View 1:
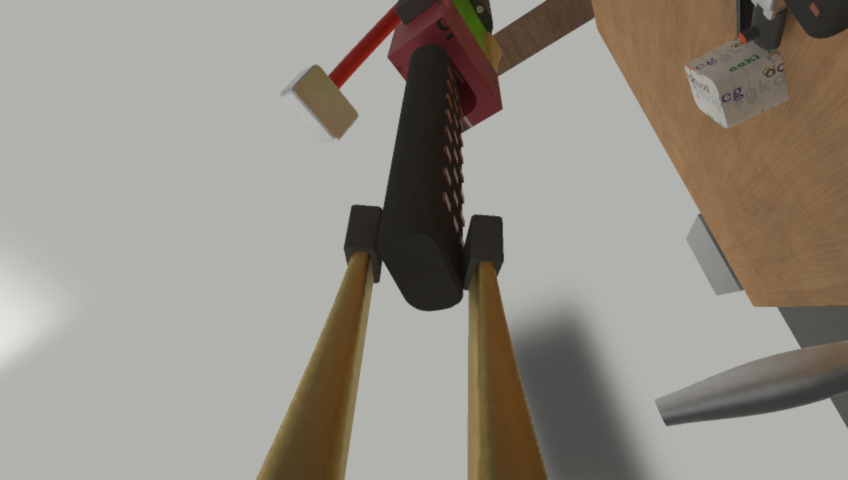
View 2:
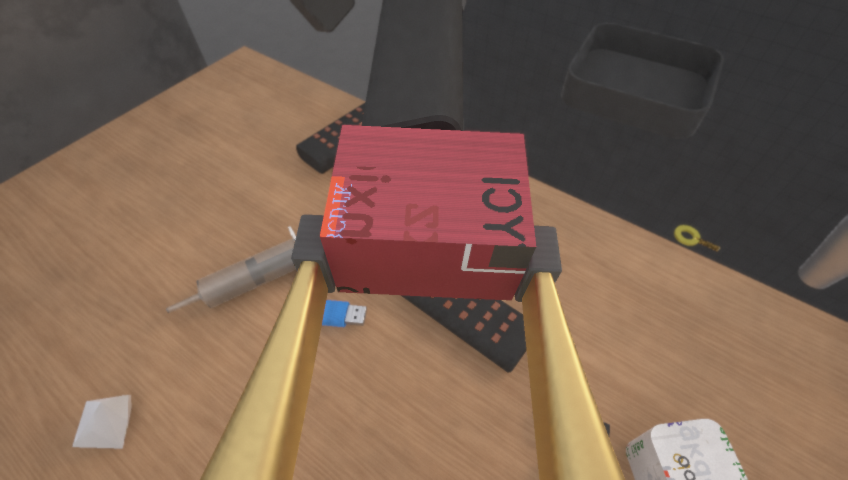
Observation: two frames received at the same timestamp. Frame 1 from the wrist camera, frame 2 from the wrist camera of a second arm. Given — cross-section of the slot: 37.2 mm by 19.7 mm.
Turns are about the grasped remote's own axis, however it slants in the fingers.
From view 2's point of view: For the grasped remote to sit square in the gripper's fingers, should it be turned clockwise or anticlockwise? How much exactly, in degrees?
22° anticlockwise
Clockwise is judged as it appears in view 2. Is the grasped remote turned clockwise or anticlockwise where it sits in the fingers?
clockwise
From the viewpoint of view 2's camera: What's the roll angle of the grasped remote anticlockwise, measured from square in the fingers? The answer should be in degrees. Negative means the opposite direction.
-22
